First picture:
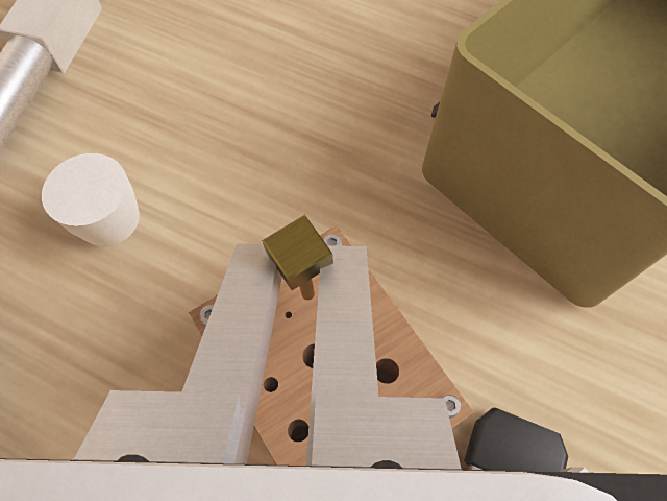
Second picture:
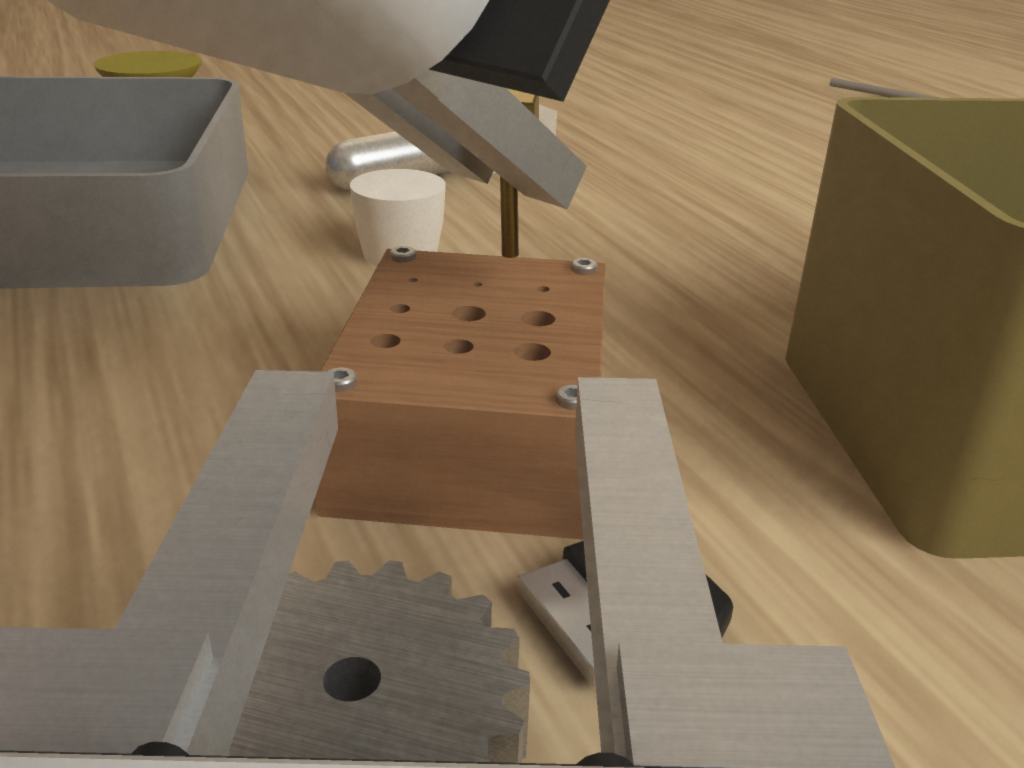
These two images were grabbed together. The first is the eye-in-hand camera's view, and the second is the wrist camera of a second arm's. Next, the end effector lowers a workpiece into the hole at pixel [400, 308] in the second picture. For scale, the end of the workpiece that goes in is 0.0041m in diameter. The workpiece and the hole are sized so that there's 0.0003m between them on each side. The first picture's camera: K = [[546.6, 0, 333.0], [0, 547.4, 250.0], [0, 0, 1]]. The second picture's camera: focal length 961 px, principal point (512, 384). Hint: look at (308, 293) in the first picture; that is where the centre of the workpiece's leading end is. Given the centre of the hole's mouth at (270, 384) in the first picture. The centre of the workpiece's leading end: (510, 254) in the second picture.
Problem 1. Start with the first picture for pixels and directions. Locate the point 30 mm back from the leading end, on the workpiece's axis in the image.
(299, 257)
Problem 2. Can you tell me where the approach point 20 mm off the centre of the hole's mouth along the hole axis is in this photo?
(263, 370)
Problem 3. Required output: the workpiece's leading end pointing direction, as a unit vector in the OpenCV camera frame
[0.03, 0.39, 0.92]
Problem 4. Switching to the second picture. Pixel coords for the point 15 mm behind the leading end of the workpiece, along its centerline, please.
(509, 194)
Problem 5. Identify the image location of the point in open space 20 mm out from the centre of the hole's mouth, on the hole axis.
(397, 227)
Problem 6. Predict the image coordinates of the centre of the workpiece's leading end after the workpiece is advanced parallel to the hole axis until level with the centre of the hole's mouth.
(509, 286)
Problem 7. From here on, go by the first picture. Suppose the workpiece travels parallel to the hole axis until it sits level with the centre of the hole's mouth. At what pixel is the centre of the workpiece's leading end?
(309, 302)
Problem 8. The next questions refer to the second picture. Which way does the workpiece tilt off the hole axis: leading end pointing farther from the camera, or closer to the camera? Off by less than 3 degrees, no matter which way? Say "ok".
ok
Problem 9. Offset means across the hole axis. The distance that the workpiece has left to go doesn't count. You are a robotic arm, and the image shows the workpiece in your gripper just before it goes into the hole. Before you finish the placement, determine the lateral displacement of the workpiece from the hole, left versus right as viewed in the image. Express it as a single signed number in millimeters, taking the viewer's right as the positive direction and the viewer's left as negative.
+26.0 mm
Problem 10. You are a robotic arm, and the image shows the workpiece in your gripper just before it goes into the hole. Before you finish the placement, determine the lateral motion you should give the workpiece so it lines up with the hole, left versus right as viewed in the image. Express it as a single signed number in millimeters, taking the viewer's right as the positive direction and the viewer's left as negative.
-26.0 mm
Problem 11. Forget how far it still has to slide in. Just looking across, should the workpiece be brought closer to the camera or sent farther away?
closer
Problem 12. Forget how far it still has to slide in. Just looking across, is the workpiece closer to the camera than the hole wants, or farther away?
farther away
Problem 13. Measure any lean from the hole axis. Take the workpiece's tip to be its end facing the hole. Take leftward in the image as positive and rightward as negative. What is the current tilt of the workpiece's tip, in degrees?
-2.6°
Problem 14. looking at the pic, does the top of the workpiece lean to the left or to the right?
left
